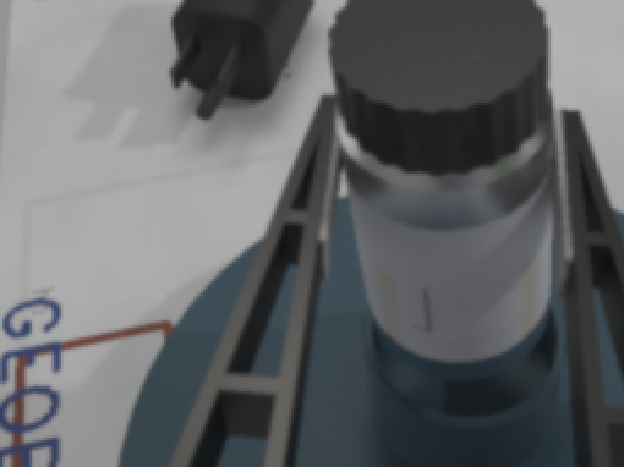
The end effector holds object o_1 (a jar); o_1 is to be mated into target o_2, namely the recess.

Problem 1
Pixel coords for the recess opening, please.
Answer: [464, 328]
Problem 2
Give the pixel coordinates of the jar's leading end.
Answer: [458, 304]
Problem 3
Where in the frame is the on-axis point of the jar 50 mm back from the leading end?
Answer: [442, 103]
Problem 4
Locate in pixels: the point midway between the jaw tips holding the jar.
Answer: [448, 122]
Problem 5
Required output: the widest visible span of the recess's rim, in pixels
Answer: 187 px
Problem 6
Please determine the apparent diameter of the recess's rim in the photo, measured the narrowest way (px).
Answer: 164 px
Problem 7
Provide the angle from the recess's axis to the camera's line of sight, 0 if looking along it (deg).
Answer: 32°
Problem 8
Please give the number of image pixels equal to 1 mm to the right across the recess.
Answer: 5.7
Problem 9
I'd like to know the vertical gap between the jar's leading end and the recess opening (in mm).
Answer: 8 mm
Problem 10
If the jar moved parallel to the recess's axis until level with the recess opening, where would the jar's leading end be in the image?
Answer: [457, 328]
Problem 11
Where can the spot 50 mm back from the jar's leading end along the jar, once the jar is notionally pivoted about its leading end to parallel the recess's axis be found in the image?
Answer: [467, 102]
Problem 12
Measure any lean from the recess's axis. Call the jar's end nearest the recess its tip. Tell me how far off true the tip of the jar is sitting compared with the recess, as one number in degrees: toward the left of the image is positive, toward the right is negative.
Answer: -4°
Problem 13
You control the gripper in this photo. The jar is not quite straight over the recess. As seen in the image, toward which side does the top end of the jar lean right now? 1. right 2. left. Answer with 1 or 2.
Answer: 2
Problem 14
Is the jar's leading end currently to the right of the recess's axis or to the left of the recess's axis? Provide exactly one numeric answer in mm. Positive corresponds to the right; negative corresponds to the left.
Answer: -1
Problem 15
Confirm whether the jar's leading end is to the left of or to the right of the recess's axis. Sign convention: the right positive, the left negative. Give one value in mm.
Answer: -1
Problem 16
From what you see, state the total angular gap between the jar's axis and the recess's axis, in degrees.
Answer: 4°
